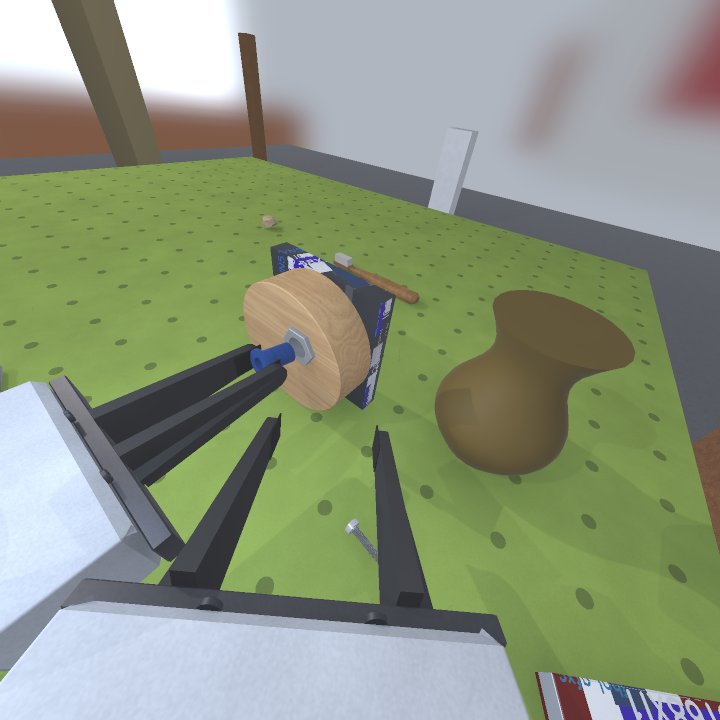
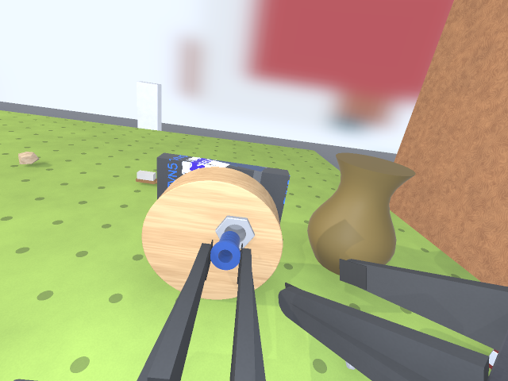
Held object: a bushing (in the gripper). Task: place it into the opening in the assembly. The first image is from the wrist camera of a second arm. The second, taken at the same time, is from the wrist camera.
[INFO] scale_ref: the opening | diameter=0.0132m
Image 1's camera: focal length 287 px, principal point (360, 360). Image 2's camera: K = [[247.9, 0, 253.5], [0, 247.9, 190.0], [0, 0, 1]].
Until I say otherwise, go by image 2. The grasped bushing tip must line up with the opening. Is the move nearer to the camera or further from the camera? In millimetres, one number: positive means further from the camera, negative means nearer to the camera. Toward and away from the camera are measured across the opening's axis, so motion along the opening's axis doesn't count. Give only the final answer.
-2.1

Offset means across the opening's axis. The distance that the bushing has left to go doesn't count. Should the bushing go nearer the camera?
Yes

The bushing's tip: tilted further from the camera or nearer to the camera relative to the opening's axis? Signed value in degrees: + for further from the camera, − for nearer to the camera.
8.0
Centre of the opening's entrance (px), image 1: (296, 348)
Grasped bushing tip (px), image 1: (288, 352)
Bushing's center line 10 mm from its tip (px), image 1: (273, 358)
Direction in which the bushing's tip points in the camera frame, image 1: [0.66, -0.34, 0.67]
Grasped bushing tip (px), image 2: (230, 240)
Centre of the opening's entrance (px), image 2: (235, 234)
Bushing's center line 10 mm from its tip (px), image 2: (227, 248)
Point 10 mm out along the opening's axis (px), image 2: (233, 243)
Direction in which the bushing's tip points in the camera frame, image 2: [0.04, -0.24, 0.97]
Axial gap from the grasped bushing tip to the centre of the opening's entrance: 4.0 mm
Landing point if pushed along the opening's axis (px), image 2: (230, 236)
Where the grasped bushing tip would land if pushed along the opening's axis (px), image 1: (294, 348)
